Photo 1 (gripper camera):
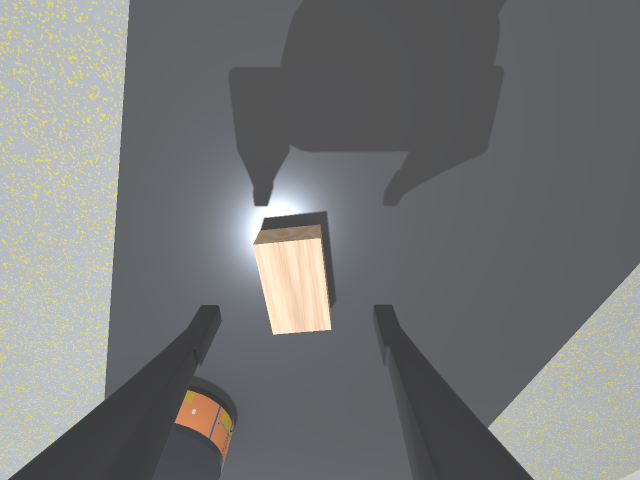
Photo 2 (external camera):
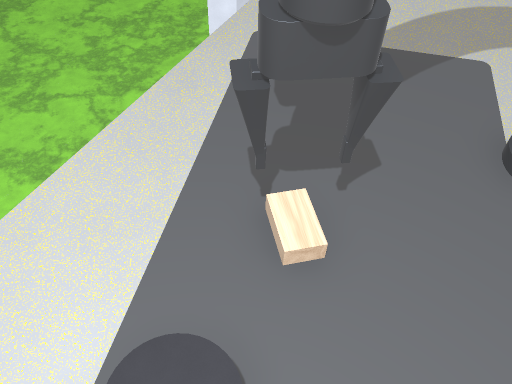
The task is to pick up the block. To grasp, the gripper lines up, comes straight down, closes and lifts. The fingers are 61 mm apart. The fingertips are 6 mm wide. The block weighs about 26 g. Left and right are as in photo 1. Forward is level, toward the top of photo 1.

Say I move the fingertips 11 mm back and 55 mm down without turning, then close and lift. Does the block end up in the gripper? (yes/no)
yes

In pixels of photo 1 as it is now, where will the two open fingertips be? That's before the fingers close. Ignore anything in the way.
(252, 268) and (355, 267)

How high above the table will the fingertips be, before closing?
10 mm

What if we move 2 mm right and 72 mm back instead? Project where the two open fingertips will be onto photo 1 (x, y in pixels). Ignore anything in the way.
(245, 428) and (365, 428)

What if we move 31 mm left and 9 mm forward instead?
(137, 293) and (294, 292)

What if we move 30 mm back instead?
(231, 367) and (368, 367)

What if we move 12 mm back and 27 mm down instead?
(241, 296) and (362, 296)

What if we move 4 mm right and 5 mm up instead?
(226, 321) and (384, 320)

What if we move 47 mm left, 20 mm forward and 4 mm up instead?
(78, 275) and (247, 275)

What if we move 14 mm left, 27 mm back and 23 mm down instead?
(215, 326) and (334, 325)

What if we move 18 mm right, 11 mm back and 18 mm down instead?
(273, 307) and (402, 307)
